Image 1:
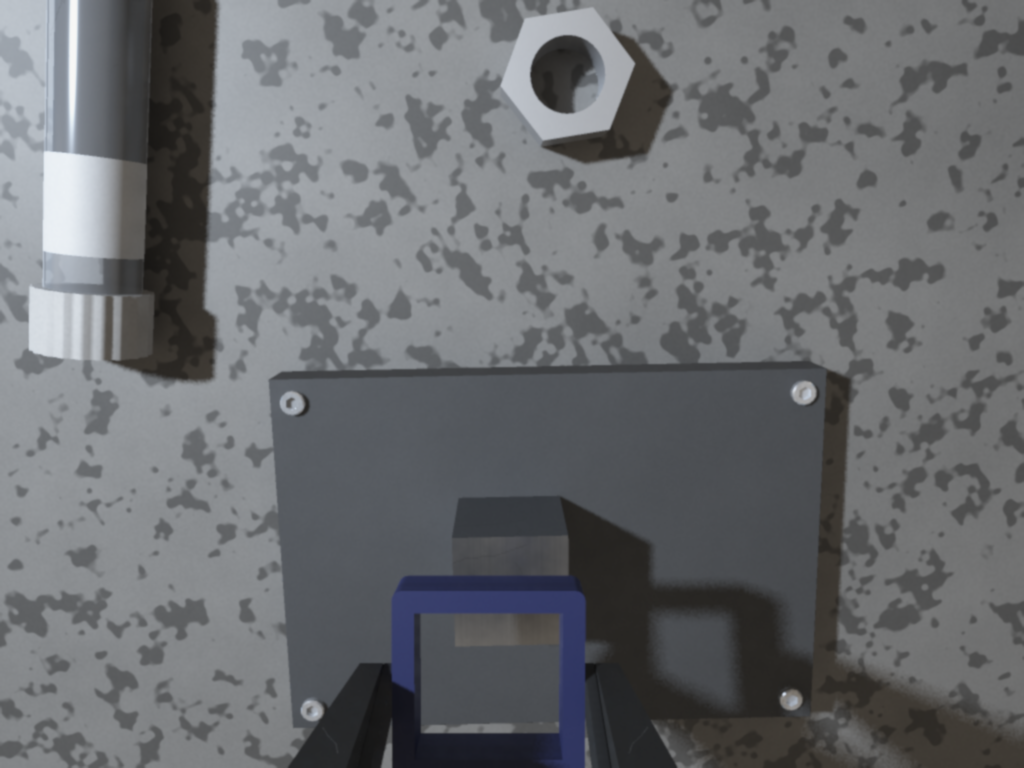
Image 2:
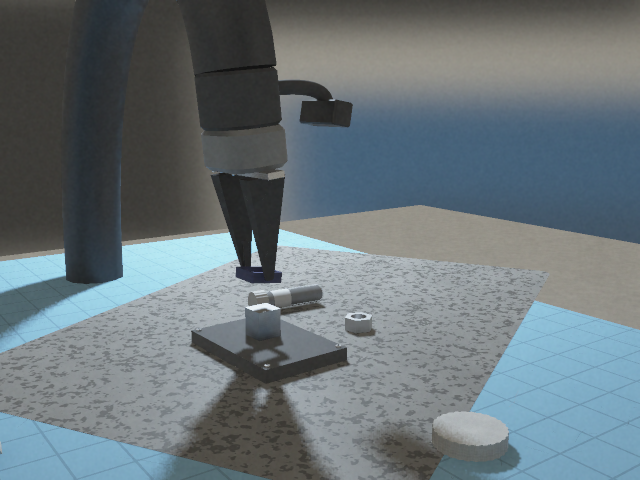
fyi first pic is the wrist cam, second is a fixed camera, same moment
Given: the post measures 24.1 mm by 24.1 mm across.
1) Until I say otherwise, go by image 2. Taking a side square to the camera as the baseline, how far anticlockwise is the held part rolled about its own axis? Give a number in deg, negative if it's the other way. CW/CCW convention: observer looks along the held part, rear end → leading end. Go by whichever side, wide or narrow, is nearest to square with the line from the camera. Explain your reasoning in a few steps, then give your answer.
Across its leading end, its midline runs from (243, 280) to (272, 279)
Square to the camera, that would run from (241, 278) to (275, 281)
So it's rolled about 33° anticlockwise
Answer: 33

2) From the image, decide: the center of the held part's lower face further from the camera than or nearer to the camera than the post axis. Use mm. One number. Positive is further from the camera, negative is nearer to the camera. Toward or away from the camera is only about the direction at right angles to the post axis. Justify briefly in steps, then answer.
Image 2: leading end at (258, 280), post at (262, 307)
Image 1: leading end at (490, 664), post at (511, 591)
Let g be the gap along the axis, d the offset away from image 2's camera, and s the offset to the right in image 2
s ≈ -3.8 mm
In image 2 it looks 26.2 mm out along the axis: 0.96 g + 0.29 d = 26.2
In image 1 it looks -4.0 mm across the axis (right is positive): -0.84 d + 0.55 s = -4.0
Solving: g = 26.6 mm, d = 2.3 mm
Answer: 2.3

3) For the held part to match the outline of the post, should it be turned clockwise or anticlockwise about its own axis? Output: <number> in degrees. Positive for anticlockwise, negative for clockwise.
1

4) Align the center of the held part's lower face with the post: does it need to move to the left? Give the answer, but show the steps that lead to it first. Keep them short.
Leading end at (258, 280), post at (262, 307)
Gap along the axis ≈ 26.7 mm
Pushed straight on, it lands at (258, 307)
Its miss has a component of 4.0 px to the left
Scale that way ≈ 1.06 px/mm
Offset = 4.0 / 1.06 = 3.8 mm
Answer: No

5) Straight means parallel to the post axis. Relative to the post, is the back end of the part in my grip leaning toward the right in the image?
Yes
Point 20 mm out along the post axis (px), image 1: (512, 636)
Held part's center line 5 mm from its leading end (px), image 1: (489, 675)
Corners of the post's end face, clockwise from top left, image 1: (451, 538), (568, 535), (569, 644), (455, 646)
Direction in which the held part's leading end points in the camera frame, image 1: [0.00, -0.04, 1.00]
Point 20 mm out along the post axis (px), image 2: (262, 287)
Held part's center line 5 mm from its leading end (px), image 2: (258, 274)
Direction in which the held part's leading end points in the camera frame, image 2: [-0.10, 0.99, 0.11]
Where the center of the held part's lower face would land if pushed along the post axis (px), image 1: (492, 600)

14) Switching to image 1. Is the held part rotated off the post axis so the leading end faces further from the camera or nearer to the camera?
Further
